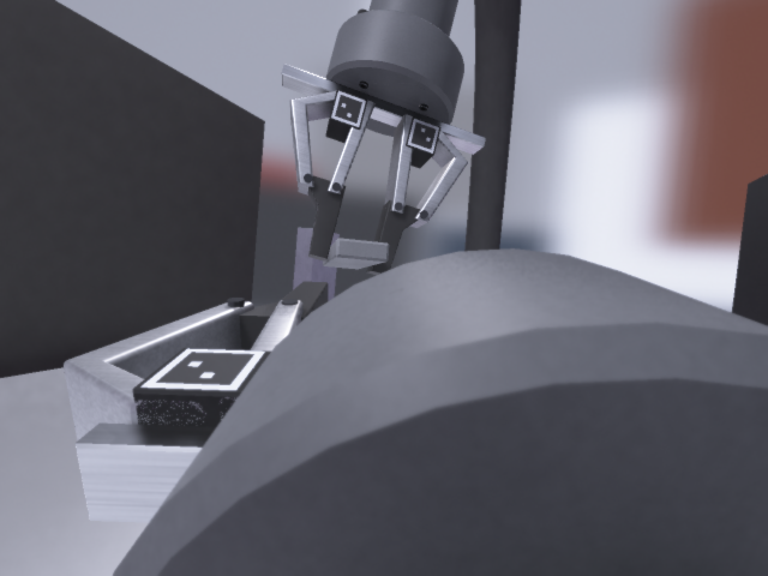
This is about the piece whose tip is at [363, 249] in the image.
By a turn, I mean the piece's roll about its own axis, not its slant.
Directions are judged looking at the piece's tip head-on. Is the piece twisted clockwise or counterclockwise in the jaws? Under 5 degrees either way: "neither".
Counterclockwise
